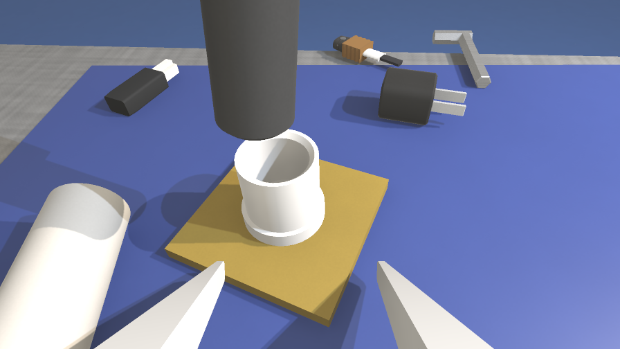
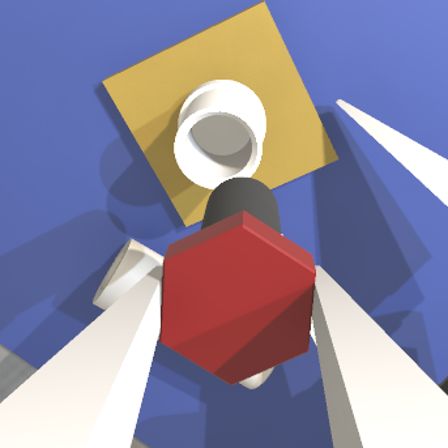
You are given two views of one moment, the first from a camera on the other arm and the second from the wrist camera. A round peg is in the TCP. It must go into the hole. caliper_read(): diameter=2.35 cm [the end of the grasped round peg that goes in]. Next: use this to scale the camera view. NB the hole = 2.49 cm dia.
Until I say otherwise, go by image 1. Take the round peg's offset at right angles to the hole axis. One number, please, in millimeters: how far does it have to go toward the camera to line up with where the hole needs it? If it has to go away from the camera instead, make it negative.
-13.5 mm
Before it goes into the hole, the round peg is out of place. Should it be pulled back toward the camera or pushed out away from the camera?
Pushed out
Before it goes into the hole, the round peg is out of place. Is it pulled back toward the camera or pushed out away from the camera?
Pulled back
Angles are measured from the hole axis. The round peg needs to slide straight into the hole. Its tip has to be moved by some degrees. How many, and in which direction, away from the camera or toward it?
4 degrees, away from the camera.
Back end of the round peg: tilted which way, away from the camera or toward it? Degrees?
Away from the camera, 4°
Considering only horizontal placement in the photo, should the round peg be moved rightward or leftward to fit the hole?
It should be moved rightward.
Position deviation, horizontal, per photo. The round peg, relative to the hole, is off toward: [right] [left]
Left
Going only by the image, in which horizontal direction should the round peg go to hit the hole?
Rightward
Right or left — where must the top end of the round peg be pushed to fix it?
It must be pushed to the left.
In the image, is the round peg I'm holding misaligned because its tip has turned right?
No
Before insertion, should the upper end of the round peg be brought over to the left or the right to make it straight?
left
